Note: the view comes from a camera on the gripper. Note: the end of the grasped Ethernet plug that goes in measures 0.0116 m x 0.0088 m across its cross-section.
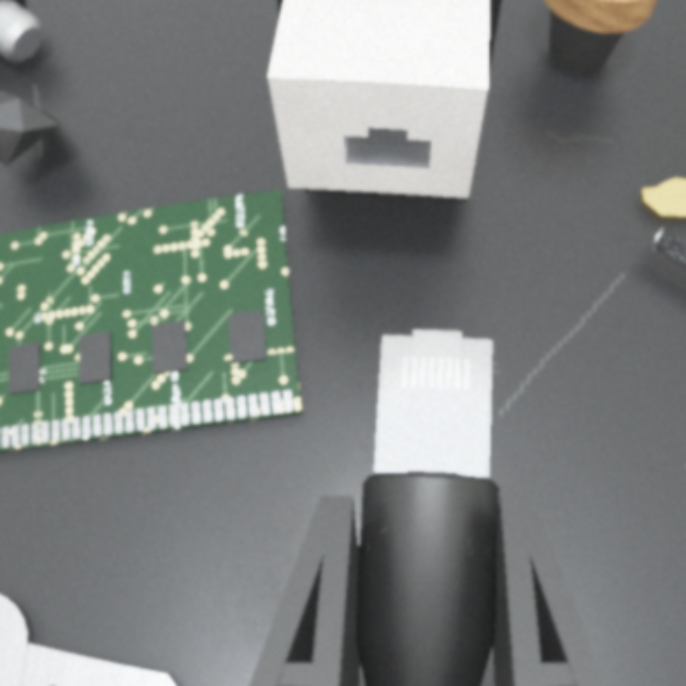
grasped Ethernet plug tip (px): (436, 345)
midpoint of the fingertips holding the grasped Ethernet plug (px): (426, 550)
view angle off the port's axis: 56°
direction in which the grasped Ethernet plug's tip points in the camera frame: [0.04, -0.97, 0.23]
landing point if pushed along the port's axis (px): (449, 105)
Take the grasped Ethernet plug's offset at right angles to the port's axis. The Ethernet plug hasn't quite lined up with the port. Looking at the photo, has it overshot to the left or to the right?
It has overshot to the right.
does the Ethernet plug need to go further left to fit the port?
yes
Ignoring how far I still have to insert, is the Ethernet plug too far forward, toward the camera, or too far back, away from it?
It's too far forward.
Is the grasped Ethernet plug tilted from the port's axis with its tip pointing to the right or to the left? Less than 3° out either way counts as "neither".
neither
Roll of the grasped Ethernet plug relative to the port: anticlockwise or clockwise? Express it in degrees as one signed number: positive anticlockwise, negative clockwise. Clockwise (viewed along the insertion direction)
3
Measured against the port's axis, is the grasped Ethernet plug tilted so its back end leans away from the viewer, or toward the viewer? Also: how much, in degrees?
4° away
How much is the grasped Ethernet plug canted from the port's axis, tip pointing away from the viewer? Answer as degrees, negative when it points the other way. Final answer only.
-4
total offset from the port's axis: 14.0 mm
